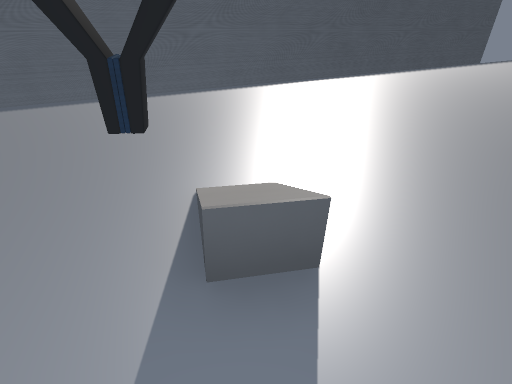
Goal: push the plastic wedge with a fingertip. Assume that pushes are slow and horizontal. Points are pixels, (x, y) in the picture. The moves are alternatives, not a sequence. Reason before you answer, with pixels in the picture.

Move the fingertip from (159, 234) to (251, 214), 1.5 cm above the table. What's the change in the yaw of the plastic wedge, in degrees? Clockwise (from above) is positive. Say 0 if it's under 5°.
Center of mass: (252, 215)
The line of the push goes through the center of mass.
That leaves almost no lever to turn it.
Answer: 0

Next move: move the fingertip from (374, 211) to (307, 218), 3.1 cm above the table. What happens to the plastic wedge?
Center of mass: (252, 215)
Looking along the push, its line passes 3.0 cm left of the center of mass.
Pushing on the left turns it clockwise.
Answer: It slides, and turns clockwise by about 15° (seen from above).
